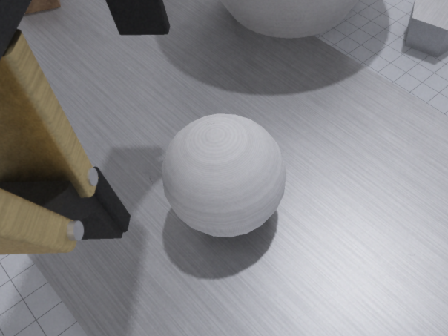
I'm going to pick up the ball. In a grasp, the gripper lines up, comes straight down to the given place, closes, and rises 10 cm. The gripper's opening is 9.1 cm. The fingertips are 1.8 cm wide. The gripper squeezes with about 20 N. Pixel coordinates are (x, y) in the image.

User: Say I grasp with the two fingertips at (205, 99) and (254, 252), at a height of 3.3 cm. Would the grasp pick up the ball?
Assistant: Yes
